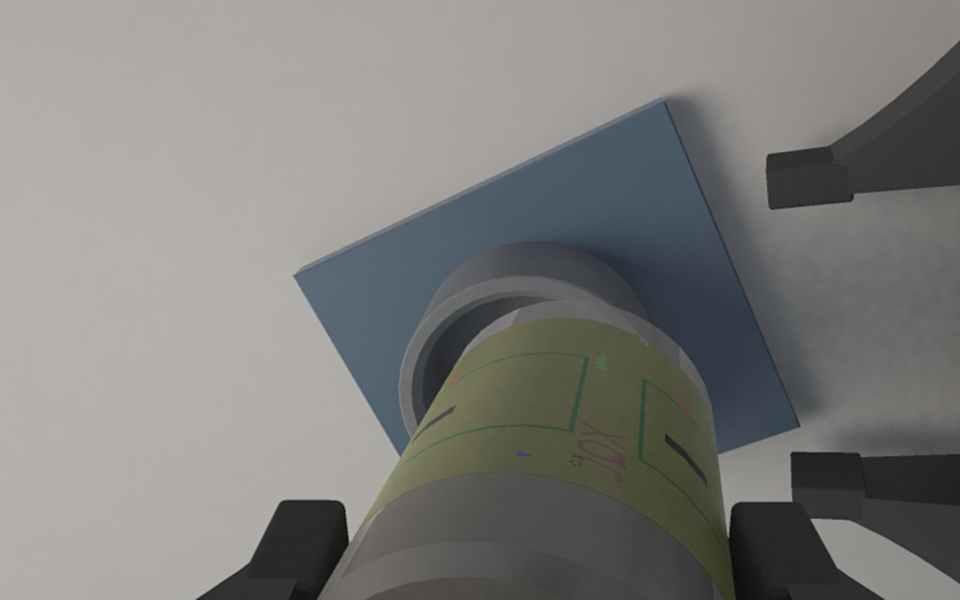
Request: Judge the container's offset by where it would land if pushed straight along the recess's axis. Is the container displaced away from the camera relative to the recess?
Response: No
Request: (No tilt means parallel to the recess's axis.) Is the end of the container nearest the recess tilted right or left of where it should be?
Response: right
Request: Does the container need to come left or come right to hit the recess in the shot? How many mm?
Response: Left, 9.1 mm
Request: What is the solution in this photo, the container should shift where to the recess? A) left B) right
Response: A
